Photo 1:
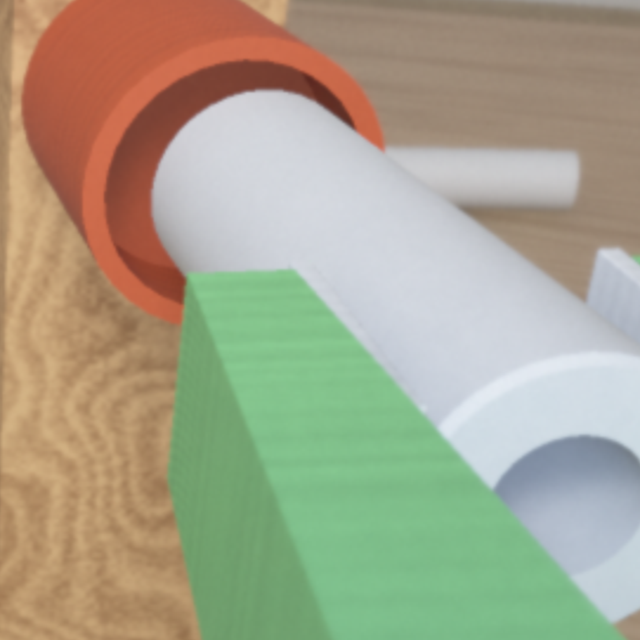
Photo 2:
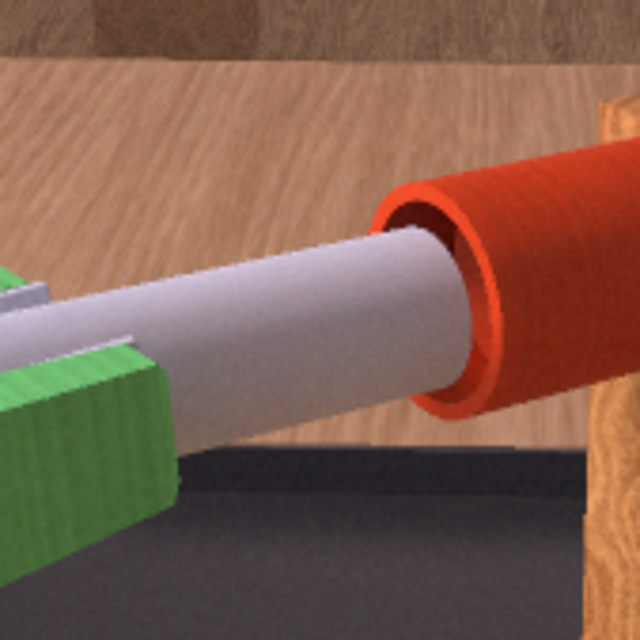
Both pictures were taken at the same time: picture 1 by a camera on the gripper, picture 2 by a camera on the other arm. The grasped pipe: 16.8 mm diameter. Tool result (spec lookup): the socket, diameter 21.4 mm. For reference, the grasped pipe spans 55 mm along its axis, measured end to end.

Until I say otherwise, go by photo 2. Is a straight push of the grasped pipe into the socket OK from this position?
Yes. It's lined up and straight, so slide it straight in.
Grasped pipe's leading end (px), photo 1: [254, 192]
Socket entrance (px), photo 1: [233, 188]
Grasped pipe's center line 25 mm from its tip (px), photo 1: [360, 299]
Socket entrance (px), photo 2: [431, 303]
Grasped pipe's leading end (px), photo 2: [424, 308]
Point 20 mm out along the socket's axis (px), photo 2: [265, 342]
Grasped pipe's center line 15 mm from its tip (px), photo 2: [300, 337]
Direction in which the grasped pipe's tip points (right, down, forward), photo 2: [0.81, -0.24, 0.53]
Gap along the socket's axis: 1.6 mm
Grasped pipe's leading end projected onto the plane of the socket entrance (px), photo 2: [437, 305]
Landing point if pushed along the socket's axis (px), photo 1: [248, 186]
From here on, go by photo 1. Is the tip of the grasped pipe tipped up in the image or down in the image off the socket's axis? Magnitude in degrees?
0 degrees
